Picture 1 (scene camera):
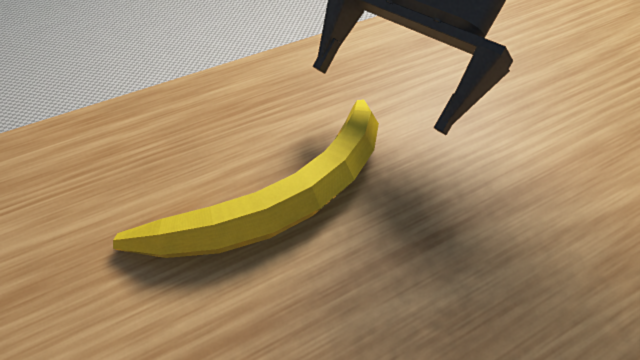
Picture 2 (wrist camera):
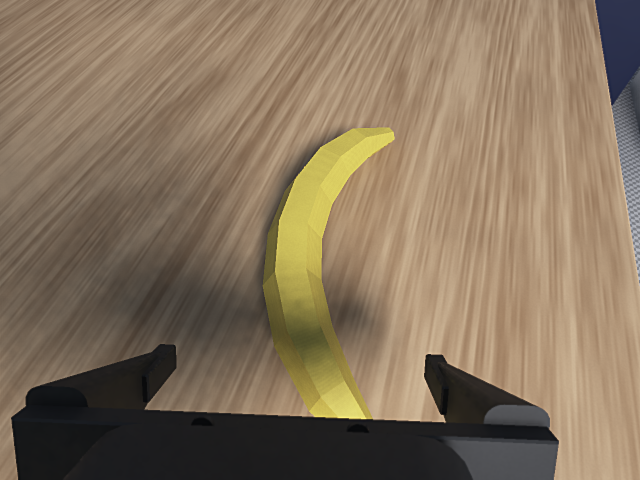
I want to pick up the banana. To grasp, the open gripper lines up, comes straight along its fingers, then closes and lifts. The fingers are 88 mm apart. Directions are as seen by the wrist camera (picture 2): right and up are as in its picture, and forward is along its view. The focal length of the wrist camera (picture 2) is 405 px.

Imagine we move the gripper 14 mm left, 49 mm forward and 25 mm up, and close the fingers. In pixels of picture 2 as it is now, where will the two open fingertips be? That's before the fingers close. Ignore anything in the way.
(183, 273) and (367, 279)

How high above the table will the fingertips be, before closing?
11 mm

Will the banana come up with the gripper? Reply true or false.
true
